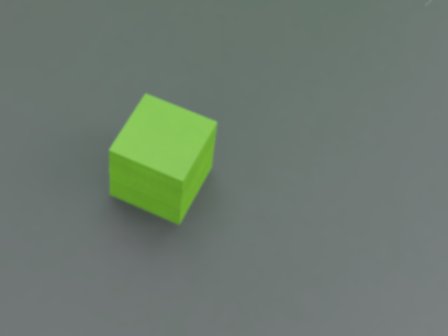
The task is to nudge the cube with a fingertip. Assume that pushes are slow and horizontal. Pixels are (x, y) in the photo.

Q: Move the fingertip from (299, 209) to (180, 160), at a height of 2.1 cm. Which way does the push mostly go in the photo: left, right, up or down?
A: left

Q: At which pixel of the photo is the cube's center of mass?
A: (162, 159)

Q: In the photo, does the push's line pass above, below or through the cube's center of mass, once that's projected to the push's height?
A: Through it

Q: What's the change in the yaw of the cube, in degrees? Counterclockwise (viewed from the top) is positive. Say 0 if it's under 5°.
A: 0
